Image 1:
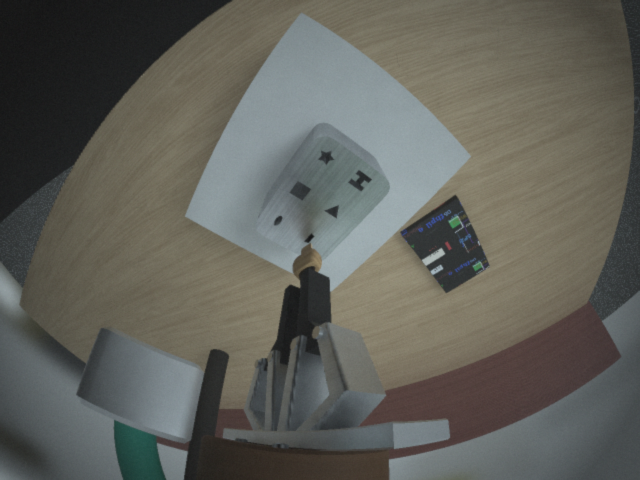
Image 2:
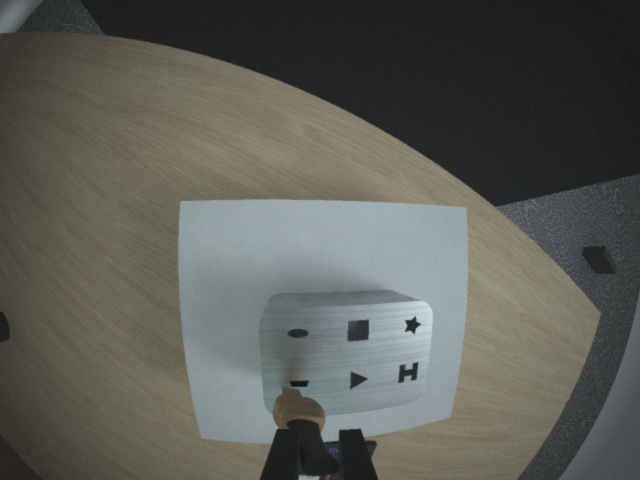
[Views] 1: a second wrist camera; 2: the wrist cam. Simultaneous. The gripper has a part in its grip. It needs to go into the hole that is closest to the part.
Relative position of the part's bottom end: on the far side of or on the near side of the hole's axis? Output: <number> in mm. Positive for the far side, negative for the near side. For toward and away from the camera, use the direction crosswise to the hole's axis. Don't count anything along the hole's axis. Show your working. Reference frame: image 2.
Image 2: tip at [289, 390], hole at [299, 383]
Image 1: tip at [307, 246], hole at [309, 238]
Let g be the gap along the axis, d the offset away from image 2's camera, and s the offset to the right in image 2
s ≈ -4.4 mm
In image 2 it looks 2.5 mm out along the axis: 0.49 g + 0.87 d + 0.03 s = 2.5
In image 1 it looks -1.2 mm across the axis (right is positive): 0.86 d + 0.51 s = -1.2
Solving: g = 3.2 mm, d = 1.2 mm
Final answer: +1.2
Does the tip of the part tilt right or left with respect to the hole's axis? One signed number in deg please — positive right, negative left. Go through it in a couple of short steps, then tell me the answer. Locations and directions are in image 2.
Tip at [289, 390]
50 mm back along its center line: [321, 466]
If it were straight, that would be at [292, 477]
The difference has a component of 29.5 px right
At about 3.91 px/mm, that's 29.5 / 3.91 = 7.5 mm
Its back end leans asin(7.5 / 50) = 9° that way, so its tip points left
Final answer: -9
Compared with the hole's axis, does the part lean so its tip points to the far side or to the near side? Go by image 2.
far side
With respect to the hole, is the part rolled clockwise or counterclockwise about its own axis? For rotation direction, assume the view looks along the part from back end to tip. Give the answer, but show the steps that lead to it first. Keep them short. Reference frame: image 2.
Across its tip, its midline runs from [280, 388] to [297, 391]
Matched to the hole, that would run from [280, 390] to [298, 389]
So it's rolled about 18° clockwise
Final answer: clockwise
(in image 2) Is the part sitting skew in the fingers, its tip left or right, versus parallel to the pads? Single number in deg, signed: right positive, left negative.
-15
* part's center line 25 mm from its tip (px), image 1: [307, 268]
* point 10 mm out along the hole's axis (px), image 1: [309, 248]
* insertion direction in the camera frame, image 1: [0.00, -0.60, 0.80]
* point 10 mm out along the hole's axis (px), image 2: [300, 395]
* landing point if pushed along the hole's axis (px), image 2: [289, 386]
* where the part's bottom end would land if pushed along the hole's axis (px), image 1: [307, 243]
